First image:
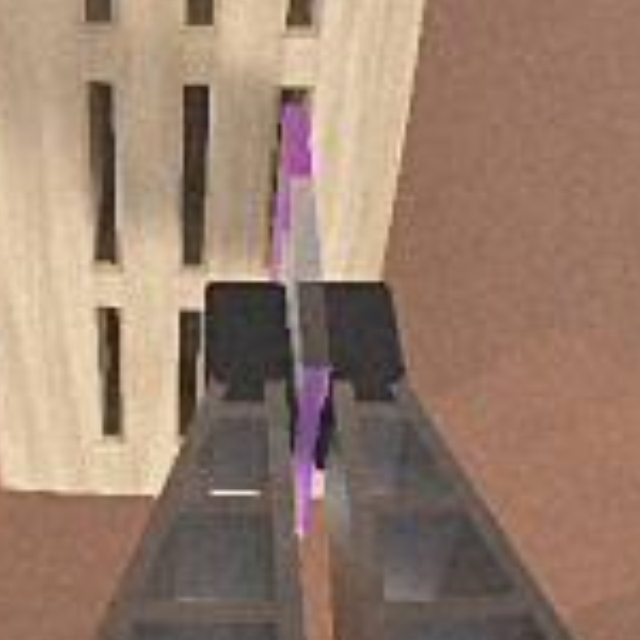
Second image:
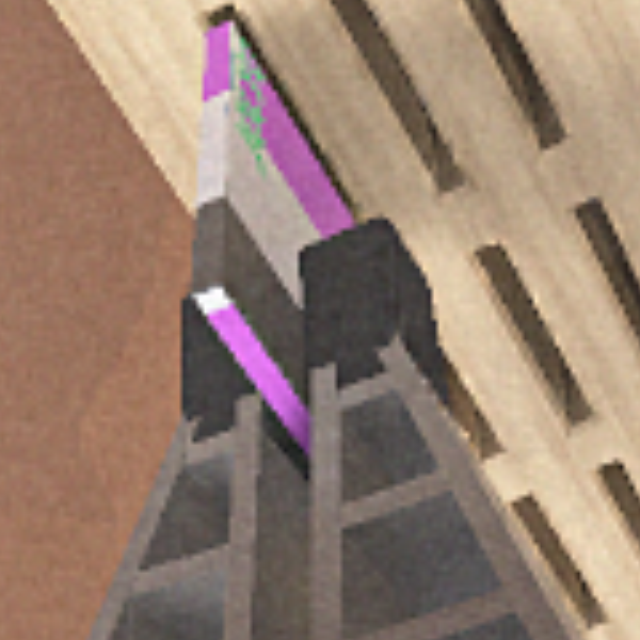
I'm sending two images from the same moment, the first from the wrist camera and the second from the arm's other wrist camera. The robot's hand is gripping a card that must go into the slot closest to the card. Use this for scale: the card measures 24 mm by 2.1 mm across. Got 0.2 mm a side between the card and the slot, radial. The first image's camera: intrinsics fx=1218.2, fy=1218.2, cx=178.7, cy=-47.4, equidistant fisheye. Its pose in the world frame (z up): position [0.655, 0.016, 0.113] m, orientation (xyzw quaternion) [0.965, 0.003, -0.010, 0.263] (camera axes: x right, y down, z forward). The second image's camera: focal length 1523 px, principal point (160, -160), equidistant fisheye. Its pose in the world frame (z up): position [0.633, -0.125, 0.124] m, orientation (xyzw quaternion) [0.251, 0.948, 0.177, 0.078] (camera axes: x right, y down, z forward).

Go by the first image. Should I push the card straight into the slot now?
Yes. It's lined up and straight, so slide it straight in.
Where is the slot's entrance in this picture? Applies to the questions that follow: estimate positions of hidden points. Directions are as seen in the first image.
(285, 187)
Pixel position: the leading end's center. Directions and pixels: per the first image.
(286, 199)
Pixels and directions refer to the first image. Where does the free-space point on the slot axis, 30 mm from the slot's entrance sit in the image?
(301, 424)
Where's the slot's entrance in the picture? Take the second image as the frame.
(290, 131)
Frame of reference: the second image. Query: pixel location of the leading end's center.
(290, 141)
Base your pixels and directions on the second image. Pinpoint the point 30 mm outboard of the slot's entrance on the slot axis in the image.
(296, 383)
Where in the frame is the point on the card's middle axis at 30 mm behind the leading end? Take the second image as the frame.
(297, 399)
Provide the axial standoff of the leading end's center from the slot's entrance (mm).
1.7 mm
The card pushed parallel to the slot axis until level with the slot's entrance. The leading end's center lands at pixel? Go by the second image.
(290, 129)
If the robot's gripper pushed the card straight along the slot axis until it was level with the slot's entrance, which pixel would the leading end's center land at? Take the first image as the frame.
(285, 188)
